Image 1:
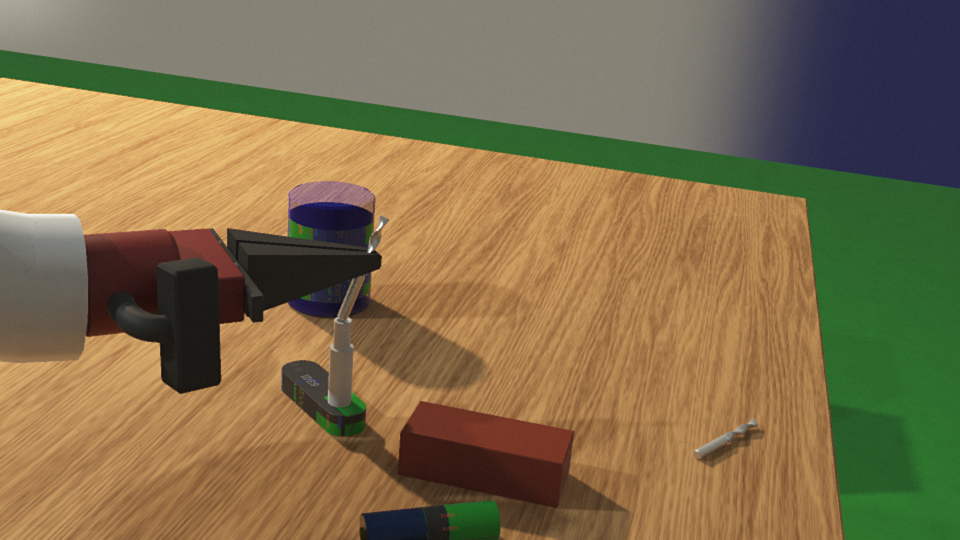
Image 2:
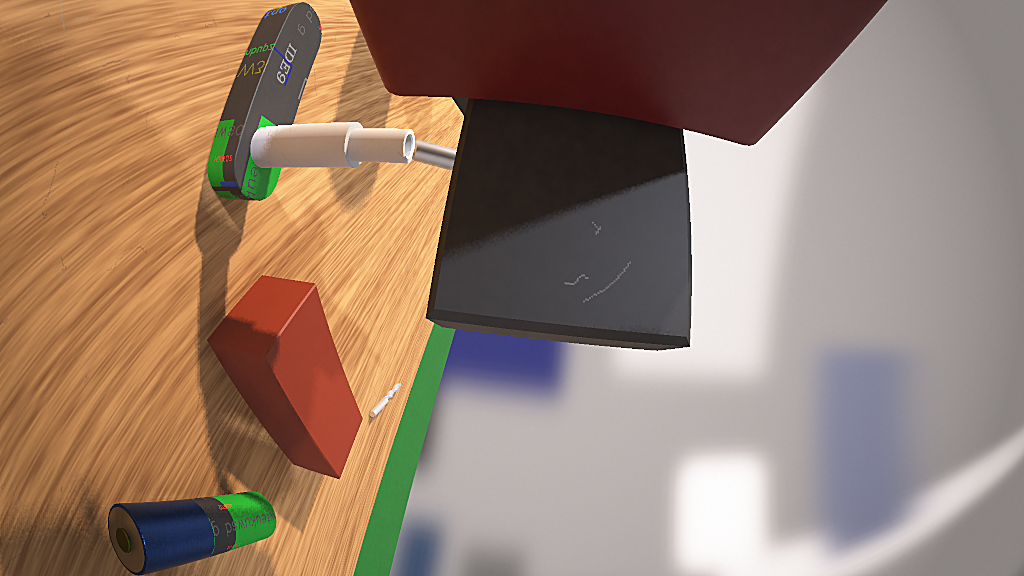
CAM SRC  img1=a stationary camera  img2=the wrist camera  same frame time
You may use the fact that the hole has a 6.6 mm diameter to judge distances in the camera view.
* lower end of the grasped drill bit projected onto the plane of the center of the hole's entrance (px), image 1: (341, 321)
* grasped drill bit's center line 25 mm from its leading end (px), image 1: (357, 280)

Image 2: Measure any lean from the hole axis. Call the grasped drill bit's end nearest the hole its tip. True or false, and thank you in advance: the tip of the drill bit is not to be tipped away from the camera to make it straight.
False

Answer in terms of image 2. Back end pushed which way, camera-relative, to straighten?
Toward the camera.

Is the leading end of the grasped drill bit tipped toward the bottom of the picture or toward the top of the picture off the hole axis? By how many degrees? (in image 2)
11.5 degrees up

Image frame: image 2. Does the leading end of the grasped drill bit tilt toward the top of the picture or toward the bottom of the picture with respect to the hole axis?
up
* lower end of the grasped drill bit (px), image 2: (414, 149)
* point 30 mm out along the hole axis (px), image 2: (512, 153)
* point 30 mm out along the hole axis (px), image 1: (344, 273)

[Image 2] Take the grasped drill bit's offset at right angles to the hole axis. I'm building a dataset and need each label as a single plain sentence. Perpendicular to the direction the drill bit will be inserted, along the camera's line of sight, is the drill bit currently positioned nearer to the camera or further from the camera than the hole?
It is positioned nearer to the camera.

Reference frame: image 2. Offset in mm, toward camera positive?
2.2 mm
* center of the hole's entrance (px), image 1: (342, 320)
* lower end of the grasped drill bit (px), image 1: (342, 318)
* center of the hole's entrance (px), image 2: (409, 146)

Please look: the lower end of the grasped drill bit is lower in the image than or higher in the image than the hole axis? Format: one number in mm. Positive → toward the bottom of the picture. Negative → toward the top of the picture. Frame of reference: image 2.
1.0

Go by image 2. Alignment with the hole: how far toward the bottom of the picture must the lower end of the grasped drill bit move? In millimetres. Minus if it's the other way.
-1.0
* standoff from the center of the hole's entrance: 2.3 mm
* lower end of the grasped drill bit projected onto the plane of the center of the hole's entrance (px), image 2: (406, 149)

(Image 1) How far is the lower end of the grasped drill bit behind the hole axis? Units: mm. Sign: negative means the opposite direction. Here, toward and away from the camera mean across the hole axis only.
-2.3

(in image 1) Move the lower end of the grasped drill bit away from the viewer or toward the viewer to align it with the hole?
away
